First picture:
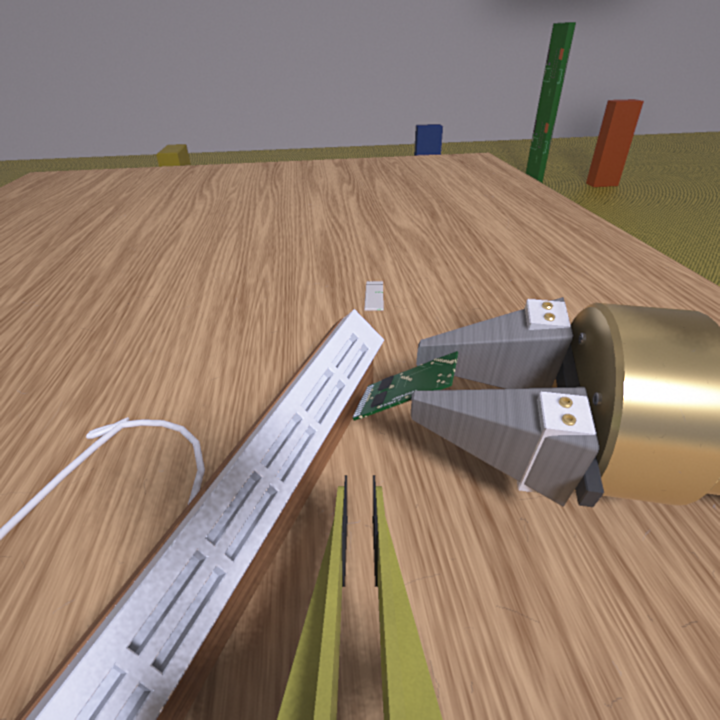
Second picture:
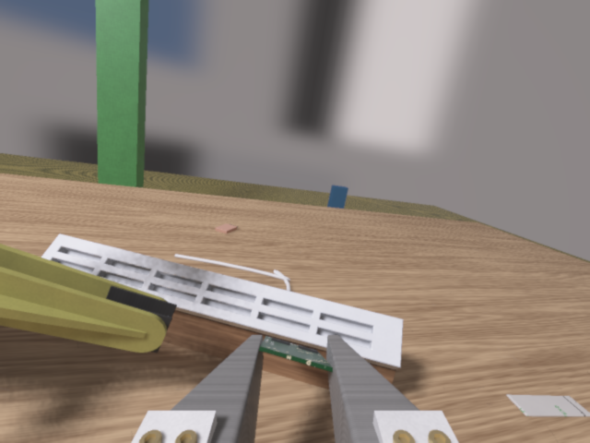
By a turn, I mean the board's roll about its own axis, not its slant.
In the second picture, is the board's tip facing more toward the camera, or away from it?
Away

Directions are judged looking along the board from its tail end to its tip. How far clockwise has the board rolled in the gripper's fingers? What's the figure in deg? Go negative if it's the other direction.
15.4
